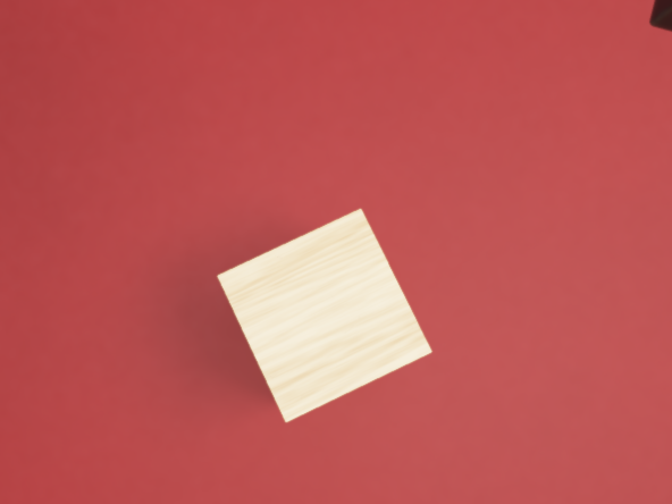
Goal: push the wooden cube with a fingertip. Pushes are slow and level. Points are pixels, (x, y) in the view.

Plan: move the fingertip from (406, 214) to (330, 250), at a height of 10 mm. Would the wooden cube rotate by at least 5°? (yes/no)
yes
